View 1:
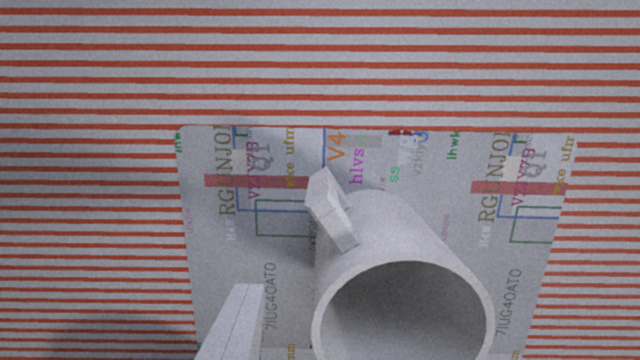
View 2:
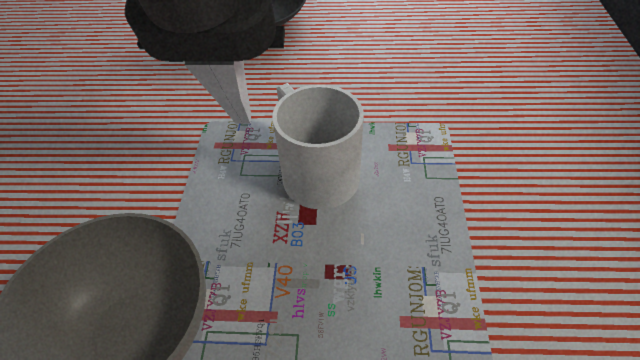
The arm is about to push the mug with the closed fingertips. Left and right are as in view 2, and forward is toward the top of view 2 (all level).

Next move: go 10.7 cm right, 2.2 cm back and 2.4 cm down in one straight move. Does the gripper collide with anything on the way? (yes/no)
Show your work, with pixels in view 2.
Path of the gripper's tip: [243, 120] to [366, 153]
Height above the table: 6.8 cm to 4.4 cm
After 2.2 cm, a finger hits the mug at [273, 116].
Answer: yes
